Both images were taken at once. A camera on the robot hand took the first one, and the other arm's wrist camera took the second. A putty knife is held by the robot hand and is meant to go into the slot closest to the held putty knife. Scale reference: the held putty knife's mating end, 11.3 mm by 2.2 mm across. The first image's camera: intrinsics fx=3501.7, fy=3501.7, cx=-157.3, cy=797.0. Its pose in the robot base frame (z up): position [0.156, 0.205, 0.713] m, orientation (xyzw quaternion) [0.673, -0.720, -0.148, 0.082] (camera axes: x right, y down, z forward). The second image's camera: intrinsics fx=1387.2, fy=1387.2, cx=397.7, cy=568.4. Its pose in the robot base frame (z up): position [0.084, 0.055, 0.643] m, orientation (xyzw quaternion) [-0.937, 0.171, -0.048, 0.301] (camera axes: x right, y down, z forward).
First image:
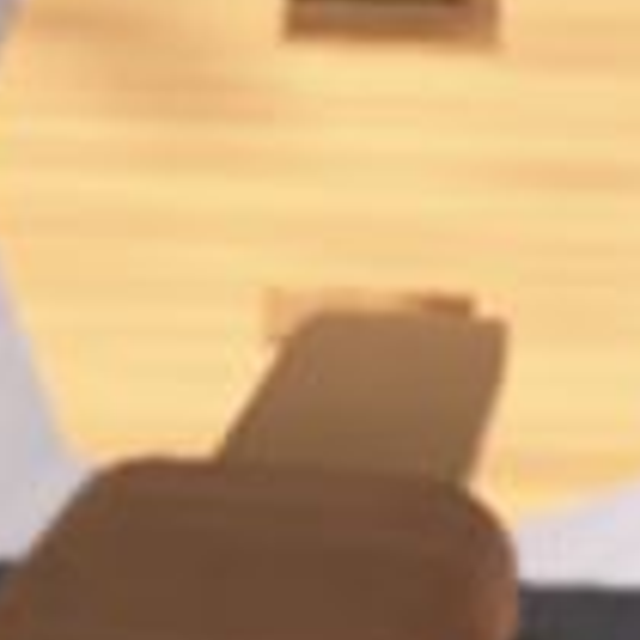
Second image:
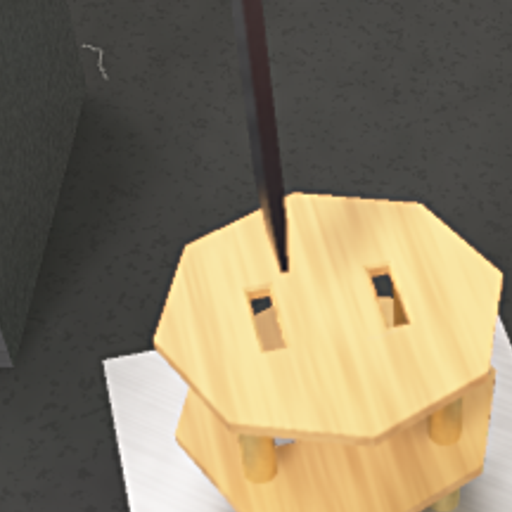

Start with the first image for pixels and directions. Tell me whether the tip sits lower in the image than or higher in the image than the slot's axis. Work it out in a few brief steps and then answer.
Tip at (413, 322), slot at (370, 319)
Gap along the axis ≈ 12.6 mm
Pushed straight in, it lands at (398, 280)
Its miss has a component of 39.3 px up in the image
Scale that way ≈ 16.76 px/mm
Offset = 39.3 / 16.76 = 2.3 mm
Final answer: Higher

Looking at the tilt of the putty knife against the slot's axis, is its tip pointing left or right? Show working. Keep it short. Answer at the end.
Tip at (413, 322)
50 mm back along its center line: (313, 535)
If it were straight, that would be at (498, 554)
The difference has a component of 184.9 px left
At about 23.79 px/mm, that's 184.9 / 23.79 = 7.8 mm
Its back end leans asin(7.8 / 50) = 9° that way, so its tip points right
Final answer: Right
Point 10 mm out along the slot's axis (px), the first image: (380, 354)
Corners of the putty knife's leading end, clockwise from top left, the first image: (322, 306), (507, 318), (506, 338), (321, 326)
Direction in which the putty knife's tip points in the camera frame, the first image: [0.24, -0.31, 0.92]
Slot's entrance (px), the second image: (266, 316)
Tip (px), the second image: (277, 252)
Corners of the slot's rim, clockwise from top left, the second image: (246, 289), (268, 285), (286, 345), (263, 349)
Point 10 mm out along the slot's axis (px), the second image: (259, 262)
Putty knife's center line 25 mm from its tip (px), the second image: (254, 72)
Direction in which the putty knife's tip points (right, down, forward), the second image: [0.05, 0.70, 0.72]
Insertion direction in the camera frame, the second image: [0.01, 0.58, 0.81]
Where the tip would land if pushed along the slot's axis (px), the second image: (285, 321)
